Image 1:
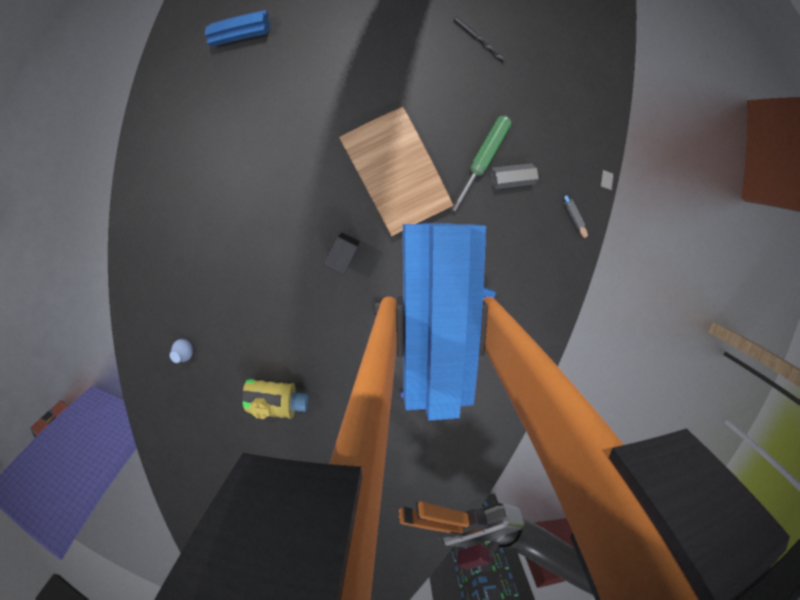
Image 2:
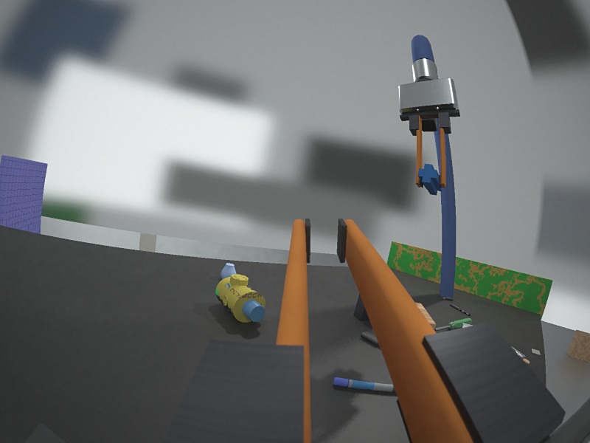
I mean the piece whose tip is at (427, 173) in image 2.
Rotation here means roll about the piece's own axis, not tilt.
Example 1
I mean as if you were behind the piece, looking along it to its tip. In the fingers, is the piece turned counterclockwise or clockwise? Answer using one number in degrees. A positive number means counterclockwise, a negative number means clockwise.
6.0
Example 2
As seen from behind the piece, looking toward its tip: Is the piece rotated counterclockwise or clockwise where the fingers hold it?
Counterclockwise
